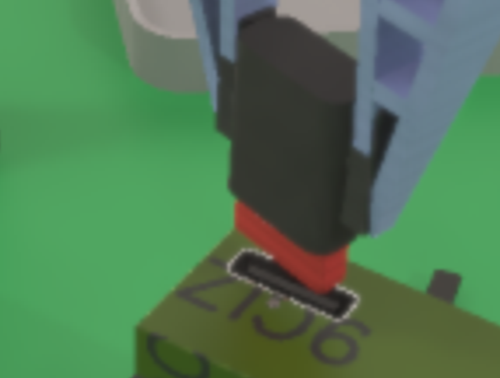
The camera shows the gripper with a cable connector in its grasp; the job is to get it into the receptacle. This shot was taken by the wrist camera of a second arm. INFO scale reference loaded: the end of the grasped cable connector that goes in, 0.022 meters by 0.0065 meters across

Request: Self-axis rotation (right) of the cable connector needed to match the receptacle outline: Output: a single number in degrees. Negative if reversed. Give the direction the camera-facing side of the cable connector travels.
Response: 17

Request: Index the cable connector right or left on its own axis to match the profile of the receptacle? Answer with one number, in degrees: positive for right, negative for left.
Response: 17

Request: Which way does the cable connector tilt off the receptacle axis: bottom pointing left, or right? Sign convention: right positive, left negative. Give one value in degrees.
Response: 0
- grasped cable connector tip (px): [288, 251]
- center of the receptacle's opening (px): [292, 283]
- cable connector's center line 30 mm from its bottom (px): [302, 109]
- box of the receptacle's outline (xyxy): [229, 250, 356, 318]
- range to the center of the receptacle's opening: 27.9 cm
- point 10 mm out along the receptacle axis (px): [297, 239]
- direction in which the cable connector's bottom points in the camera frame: [-0.09, 0.72, 0.69]
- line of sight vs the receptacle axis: 49 degrees

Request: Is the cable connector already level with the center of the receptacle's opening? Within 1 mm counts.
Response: no
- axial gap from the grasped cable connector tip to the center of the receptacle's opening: 8 mm
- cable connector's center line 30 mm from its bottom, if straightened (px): [303, 104]
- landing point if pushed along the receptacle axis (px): [284, 289]
